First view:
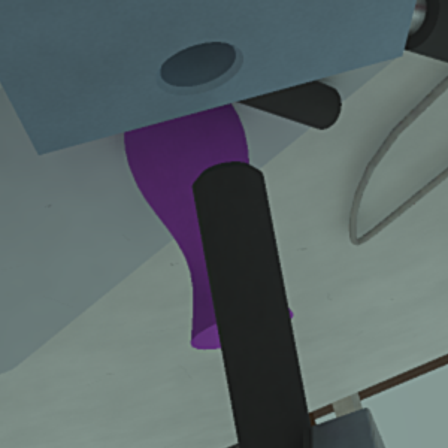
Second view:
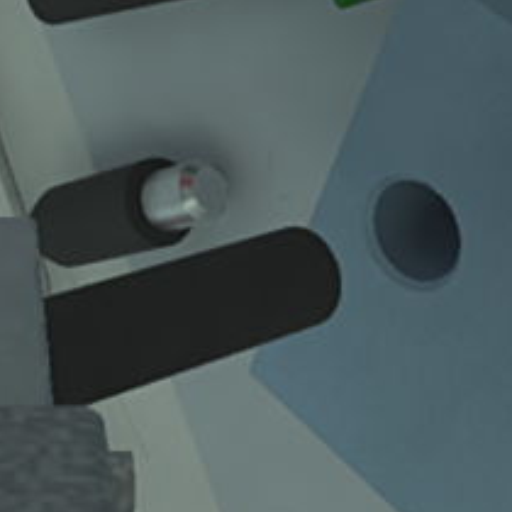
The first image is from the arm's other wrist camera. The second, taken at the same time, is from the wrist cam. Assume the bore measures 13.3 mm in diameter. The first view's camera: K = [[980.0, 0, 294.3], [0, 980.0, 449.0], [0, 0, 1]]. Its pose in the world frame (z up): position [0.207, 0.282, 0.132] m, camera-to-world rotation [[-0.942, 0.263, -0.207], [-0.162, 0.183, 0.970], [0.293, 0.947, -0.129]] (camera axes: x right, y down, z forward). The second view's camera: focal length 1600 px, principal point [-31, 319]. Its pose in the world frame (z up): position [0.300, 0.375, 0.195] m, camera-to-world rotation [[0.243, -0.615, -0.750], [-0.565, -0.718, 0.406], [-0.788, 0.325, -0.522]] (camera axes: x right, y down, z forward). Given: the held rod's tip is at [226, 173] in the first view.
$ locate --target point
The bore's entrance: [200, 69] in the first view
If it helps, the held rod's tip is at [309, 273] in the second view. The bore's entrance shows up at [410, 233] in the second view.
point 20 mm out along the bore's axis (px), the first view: [233, 178]
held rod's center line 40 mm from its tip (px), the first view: [269, 407]
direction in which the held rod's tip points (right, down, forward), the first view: [-0.18, -0.98, 0.11]
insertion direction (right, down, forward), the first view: [-0.29, -0.95, 0.13]
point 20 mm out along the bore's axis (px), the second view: [300, 284]
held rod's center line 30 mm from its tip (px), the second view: [124, 332]
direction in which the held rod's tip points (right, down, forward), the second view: [0.78, -0.23, 0.58]
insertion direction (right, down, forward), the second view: [0.79, -0.33, 0.52]
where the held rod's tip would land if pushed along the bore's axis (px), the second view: [411, 226]
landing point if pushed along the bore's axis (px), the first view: [194, 71]
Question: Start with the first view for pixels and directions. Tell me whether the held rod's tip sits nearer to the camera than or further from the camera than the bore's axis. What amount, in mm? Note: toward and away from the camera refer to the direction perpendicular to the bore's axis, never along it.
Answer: 0 mm
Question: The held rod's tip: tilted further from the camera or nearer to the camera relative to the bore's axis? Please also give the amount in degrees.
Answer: nearer, 1 deg
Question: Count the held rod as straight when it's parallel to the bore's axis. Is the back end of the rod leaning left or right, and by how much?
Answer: Left, 7°
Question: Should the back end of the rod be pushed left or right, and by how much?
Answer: Right, 7°
